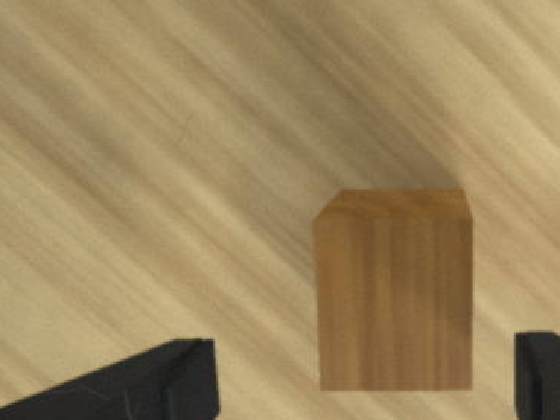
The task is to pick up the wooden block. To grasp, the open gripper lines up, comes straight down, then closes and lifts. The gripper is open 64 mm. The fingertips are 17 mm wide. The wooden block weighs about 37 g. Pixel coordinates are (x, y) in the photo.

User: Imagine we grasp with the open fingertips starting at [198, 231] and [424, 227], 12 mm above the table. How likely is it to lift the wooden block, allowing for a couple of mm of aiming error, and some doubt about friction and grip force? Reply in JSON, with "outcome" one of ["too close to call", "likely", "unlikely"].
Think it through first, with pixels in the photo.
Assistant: Way in: a finger hits the wooden block at [425, 289].
Answer: {"outcome": "unlikely"}
